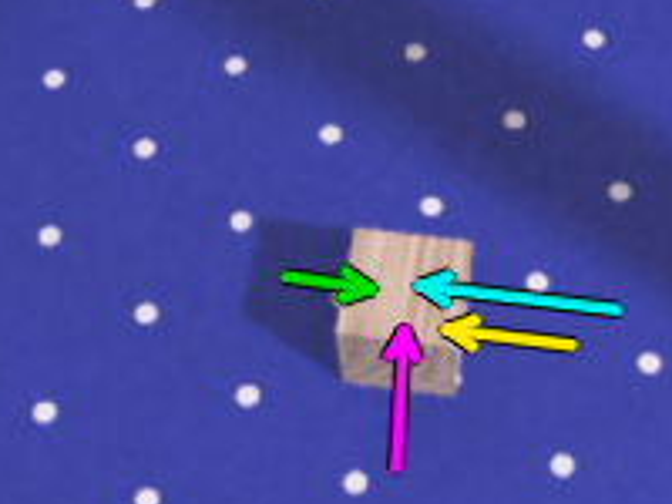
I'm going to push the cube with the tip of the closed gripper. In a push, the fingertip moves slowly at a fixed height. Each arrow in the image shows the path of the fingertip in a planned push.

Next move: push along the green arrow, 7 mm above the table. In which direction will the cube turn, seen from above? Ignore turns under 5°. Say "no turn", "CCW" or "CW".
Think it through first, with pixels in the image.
The push goes from [285, 276] to [370, 288].
In the image, it goes mostly right.
The center of mass is at [406, 313]. Projected to the push's height, it's at [406, 328].
The push's line passes above the center of mass.
Pushing right, above the center of mass, turns it clockwise.
Answer: CW
